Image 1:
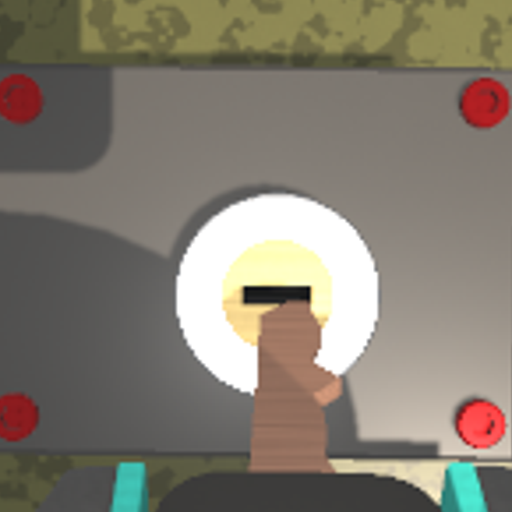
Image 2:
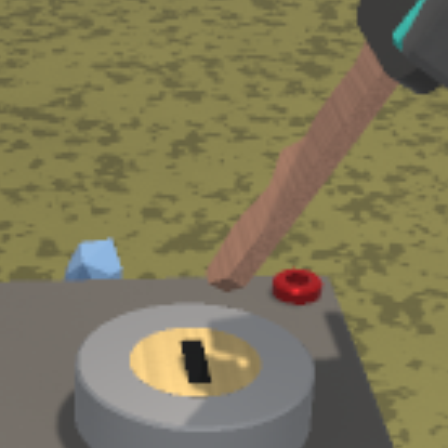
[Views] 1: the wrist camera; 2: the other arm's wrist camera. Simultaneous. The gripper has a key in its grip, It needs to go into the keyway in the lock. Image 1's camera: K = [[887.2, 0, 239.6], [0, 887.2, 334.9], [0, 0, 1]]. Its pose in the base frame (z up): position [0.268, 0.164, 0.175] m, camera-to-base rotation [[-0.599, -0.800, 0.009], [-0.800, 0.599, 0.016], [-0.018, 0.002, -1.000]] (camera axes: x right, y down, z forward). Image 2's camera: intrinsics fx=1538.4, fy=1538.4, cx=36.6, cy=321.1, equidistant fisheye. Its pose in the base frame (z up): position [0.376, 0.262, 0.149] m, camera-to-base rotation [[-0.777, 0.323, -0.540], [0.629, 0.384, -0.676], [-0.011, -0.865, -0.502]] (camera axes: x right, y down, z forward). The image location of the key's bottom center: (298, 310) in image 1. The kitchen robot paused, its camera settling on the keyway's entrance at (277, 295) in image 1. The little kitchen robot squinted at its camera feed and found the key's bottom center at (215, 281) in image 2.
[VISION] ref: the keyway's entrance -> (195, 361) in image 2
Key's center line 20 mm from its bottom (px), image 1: (298, 408)
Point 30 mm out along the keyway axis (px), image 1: (285, 282)
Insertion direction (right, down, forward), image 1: [0.02, 0.00, 1.00]
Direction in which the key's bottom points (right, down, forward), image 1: [0.05, -0.53, 0.85]
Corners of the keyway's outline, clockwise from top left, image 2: (179, 340), (202, 339), (211, 382), (188, 383)
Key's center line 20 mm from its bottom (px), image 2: (319, 143)
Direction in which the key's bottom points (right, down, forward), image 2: [-0.52, 0.73, 0.45]
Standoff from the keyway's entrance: 8.9 mm
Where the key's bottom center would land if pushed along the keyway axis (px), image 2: (211, 350)
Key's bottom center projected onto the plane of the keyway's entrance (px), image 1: (294, 312)

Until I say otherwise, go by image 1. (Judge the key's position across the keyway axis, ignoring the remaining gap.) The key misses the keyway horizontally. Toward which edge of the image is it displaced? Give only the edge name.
right

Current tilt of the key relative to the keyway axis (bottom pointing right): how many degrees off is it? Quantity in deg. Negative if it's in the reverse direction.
2.2

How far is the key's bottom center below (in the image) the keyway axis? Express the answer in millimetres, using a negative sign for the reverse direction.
2.2

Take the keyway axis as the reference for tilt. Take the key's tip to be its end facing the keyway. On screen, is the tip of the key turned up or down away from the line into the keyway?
up

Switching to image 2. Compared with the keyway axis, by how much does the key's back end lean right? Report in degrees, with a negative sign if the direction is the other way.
31.6

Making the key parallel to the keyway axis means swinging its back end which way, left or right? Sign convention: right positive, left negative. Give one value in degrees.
-31.6
